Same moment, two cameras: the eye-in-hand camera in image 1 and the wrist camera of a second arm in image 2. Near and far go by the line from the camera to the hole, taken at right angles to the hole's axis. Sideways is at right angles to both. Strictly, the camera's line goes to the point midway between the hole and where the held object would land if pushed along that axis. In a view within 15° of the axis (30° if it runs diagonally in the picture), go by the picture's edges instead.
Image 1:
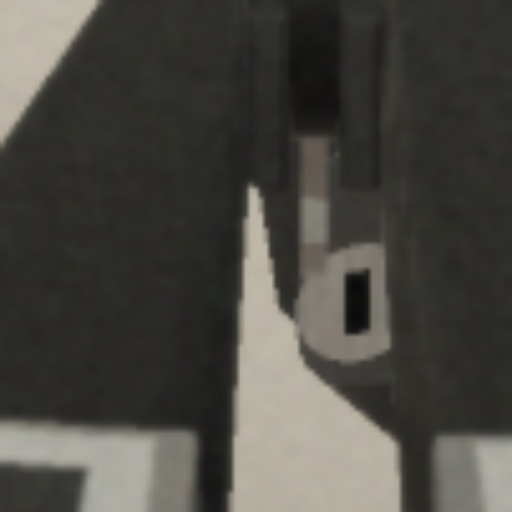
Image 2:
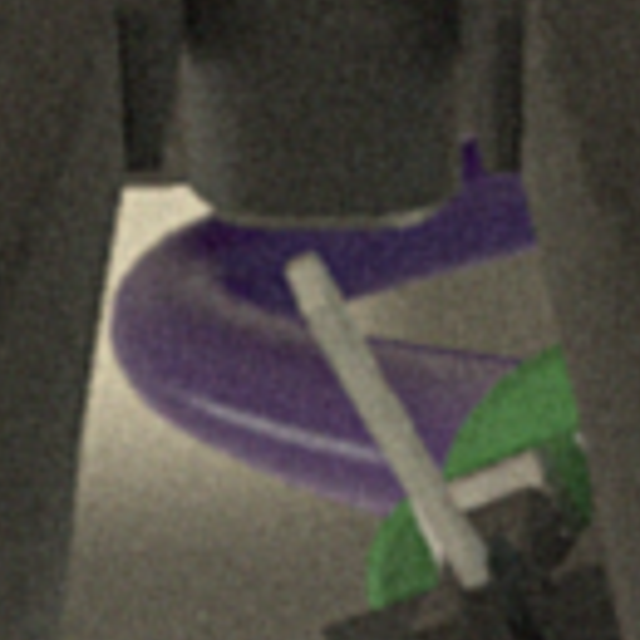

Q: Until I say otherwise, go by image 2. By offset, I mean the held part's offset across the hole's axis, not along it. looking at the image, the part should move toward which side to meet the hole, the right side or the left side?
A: the left side
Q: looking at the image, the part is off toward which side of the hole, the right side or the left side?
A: the right side
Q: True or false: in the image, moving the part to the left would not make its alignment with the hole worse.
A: True
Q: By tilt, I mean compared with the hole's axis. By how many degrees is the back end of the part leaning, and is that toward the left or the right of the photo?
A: 24.4°, toward the right.
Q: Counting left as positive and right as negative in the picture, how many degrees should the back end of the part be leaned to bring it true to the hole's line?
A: 24.4°
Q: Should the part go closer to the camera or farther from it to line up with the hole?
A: Closer
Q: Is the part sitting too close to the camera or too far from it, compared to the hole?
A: Too far
